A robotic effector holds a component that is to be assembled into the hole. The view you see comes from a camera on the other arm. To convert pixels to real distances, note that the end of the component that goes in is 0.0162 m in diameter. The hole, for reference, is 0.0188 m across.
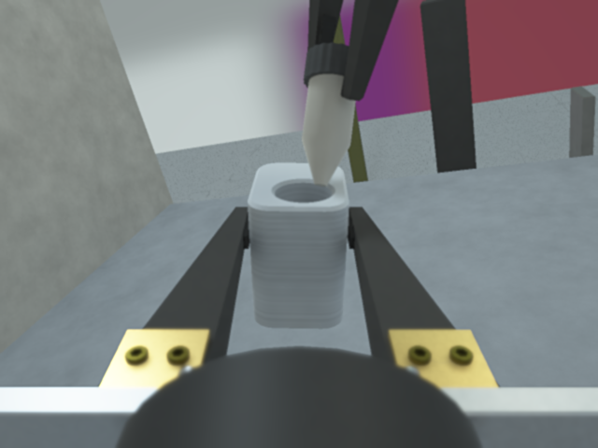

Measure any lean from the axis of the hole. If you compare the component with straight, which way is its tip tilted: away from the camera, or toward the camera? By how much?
Toward the camera, 32.6 degrees
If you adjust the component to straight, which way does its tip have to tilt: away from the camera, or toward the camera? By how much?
Away from the camera, 32.6 degrees
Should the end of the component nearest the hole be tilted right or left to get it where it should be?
right
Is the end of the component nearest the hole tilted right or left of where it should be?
left
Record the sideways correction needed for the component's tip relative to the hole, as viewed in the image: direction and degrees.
Right, 6.3°
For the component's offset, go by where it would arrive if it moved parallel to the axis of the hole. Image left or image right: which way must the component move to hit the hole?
Image left
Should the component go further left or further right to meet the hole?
left
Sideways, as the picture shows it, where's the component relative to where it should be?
Too far right
